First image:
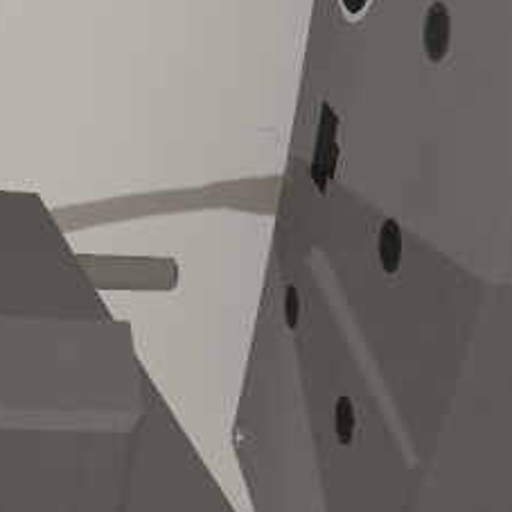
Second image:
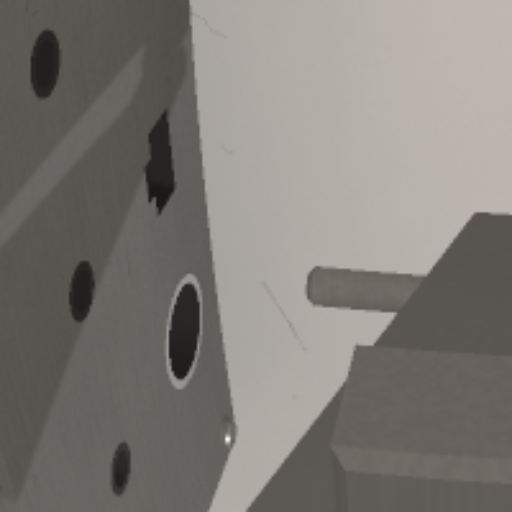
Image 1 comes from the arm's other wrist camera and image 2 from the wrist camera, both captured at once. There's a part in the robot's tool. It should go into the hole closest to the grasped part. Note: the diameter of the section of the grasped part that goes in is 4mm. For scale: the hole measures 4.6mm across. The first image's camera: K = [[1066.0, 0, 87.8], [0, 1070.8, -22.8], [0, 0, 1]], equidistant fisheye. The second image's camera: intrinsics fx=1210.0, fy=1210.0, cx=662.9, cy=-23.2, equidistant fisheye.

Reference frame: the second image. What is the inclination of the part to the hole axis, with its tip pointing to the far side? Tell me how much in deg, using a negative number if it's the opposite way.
-2
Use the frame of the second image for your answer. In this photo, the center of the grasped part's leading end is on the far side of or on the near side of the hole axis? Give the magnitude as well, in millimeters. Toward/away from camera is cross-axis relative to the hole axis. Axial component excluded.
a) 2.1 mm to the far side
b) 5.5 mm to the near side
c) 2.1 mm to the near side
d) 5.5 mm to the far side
c
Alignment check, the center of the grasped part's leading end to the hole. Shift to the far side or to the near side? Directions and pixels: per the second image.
Far side
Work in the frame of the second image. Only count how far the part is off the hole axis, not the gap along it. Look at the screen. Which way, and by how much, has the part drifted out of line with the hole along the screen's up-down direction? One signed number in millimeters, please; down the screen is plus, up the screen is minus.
-3.8 mm
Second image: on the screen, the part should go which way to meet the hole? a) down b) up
a
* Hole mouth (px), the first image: (390, 245)
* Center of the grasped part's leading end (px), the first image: (175, 274)
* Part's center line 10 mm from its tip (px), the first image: (89, 271)
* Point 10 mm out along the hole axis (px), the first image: (311, 246)
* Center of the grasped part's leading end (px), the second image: (308, 285)
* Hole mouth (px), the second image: (81, 291)
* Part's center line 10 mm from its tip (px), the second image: (407, 294)
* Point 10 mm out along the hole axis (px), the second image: (168, 304)
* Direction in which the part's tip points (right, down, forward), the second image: [-0.99, -0.07, -0.09]
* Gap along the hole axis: 25.4 mm
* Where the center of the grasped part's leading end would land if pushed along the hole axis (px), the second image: (78, 254)
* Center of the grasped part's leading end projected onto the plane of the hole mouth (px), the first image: (380, 272)
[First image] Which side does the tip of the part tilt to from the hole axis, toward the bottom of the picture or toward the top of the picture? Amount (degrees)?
1° down
